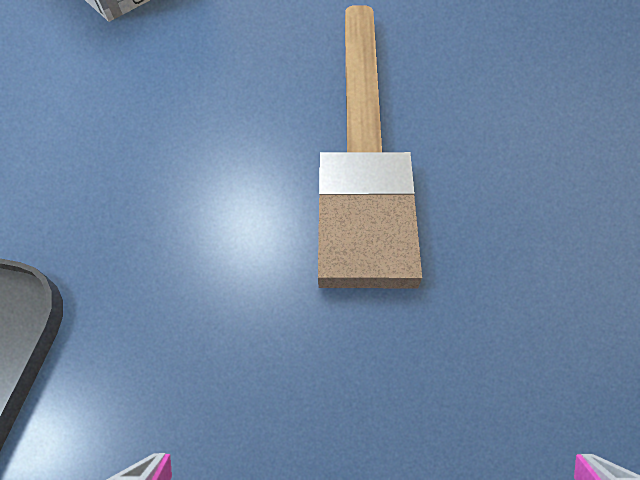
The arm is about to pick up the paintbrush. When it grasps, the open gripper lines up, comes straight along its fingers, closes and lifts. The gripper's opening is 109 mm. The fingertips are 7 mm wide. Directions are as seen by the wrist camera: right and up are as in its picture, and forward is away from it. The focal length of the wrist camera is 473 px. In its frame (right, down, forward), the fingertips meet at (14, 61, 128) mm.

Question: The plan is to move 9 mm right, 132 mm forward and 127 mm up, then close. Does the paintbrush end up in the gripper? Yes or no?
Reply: Yes
